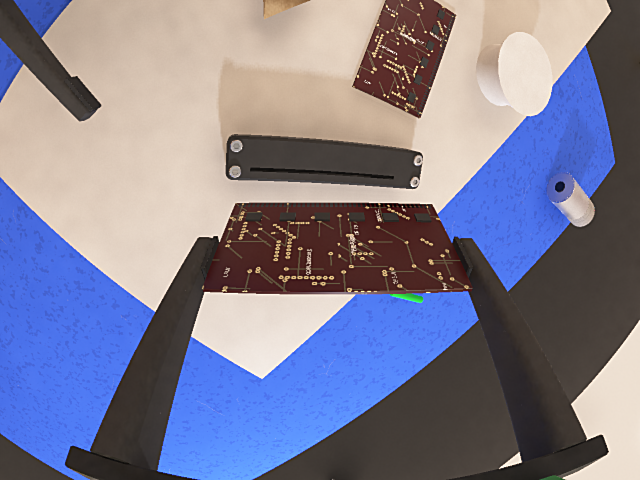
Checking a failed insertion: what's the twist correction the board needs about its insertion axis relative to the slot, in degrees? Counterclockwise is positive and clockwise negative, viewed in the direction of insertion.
-7.7°

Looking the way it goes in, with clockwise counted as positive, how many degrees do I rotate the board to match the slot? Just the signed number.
+7.7

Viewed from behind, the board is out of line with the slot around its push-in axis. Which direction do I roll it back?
Clockwise

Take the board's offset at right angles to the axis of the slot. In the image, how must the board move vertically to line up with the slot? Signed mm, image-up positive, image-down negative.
+4.4 mm

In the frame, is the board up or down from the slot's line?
It's down from the line in the frame.

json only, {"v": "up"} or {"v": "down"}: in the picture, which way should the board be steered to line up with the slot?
{"v": "up"}

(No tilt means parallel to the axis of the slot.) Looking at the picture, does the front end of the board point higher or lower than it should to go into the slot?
higher

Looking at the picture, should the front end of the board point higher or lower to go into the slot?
lower

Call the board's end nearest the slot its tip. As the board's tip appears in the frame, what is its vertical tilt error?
Tip tilted up

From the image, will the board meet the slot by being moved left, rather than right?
No

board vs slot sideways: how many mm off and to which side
10.4 mm, left

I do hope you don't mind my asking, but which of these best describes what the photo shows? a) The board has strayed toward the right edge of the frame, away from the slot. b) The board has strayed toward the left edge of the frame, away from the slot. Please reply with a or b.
b

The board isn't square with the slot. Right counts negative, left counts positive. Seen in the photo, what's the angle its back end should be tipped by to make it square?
-14.0°

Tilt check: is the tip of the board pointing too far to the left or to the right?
right

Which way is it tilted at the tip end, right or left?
right
